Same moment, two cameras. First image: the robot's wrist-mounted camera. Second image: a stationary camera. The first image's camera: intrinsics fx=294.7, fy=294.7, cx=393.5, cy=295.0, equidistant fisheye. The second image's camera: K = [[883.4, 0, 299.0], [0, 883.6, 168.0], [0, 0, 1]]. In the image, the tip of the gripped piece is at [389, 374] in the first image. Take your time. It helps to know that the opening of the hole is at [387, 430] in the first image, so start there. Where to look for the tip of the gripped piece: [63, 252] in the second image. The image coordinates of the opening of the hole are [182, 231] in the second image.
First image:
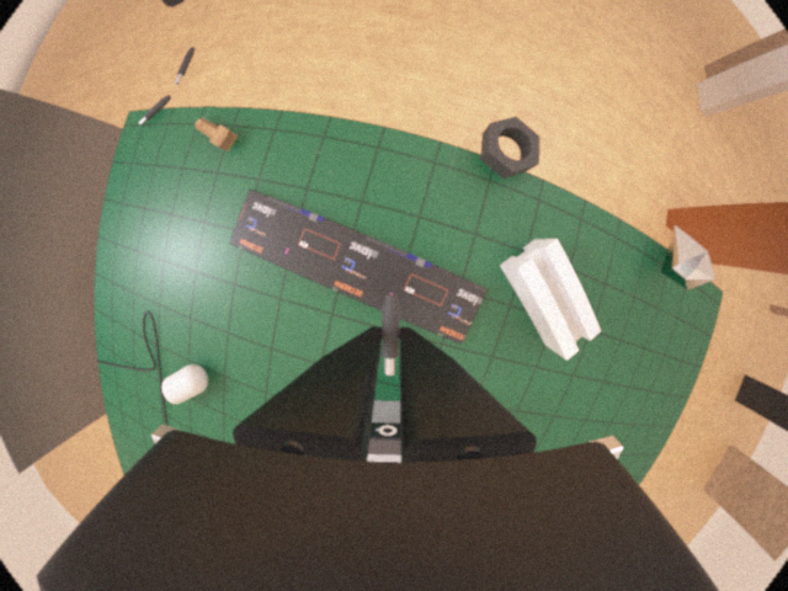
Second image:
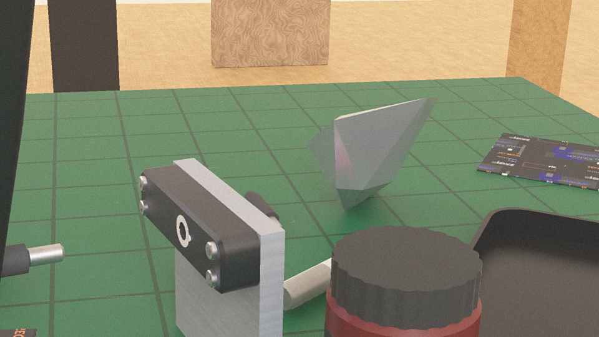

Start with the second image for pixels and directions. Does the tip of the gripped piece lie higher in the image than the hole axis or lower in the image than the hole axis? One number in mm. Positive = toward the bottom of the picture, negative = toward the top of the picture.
-0.4

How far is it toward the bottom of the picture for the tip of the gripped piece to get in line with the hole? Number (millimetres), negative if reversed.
+0.4

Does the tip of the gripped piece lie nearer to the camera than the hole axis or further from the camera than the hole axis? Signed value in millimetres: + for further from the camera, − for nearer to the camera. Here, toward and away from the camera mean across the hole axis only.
+0.8
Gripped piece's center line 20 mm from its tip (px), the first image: [390, 339]
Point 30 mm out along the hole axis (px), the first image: [388, 386]
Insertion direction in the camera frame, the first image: [-0.01, 0.99, 0.16]
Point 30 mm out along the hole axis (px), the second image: [90, 248]
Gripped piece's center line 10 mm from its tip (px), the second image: [29, 257]
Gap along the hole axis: 37.9 mm
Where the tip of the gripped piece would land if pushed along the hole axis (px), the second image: [181, 229]
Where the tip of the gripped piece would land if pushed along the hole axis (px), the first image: [389, 430]

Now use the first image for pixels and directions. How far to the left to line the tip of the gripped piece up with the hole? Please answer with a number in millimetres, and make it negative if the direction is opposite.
+0.9
